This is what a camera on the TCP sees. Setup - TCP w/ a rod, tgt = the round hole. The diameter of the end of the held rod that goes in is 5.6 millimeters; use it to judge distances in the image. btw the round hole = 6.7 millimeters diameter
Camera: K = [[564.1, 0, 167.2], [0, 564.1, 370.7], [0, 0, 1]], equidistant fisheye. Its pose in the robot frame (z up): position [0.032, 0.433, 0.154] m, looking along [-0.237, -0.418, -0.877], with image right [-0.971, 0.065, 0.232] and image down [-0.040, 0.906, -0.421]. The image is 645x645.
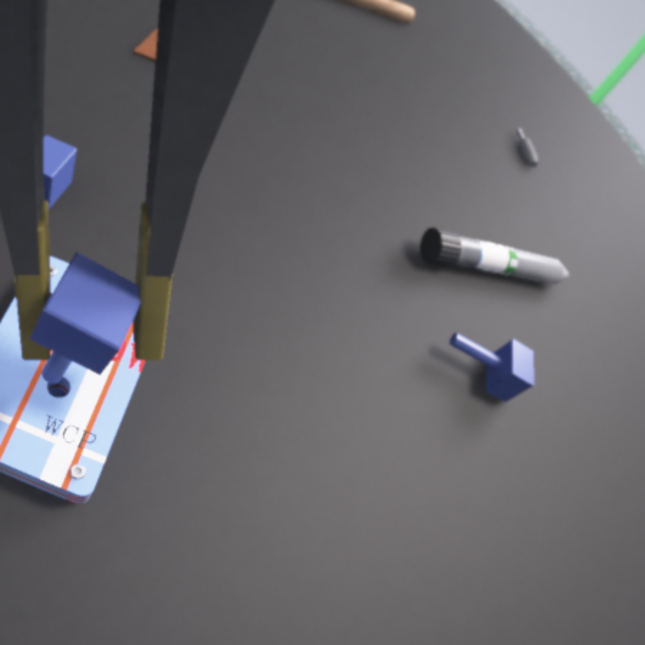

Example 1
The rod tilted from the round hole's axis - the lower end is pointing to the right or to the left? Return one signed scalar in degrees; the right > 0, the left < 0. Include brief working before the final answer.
Lower end at (51, 373)
30 mm back along its center line: (85, 317)
If it were straight, that would be at (58, 315)
The difference has a component of 26.7 px to the right
At about 4.6 px/mm, that's 26.7 / 4.6 = 5.8 mm
Its top leans asin(5.8 / 30) = 11° that way, so its lower end points to the left
Answer: -11
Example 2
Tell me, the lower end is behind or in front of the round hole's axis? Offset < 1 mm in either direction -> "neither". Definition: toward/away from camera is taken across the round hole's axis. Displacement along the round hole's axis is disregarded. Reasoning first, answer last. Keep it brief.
Lower end at (51, 373), round hole at (58, 386)
Gap along the axis ≈ 8.3 mm
Pushed straight in, it lands at (50, 386)
Its miss has a component of 0.9 px toward the viewer
Scale that way ≈ 3.33 px/mm
Offset = 0.9 / 3.33 = 0.3 mm
Answer: neither
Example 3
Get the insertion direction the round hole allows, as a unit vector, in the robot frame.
[0.00, 0.00, -1.00]
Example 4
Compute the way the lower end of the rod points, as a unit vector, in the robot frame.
[0.20, 0.01, -0.98]
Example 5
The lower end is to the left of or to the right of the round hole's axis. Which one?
left
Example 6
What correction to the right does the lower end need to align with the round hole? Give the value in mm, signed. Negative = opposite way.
2.3
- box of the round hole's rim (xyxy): [46, 375, 70, 398]
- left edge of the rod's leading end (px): (41, 371)
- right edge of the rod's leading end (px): (61, 376)
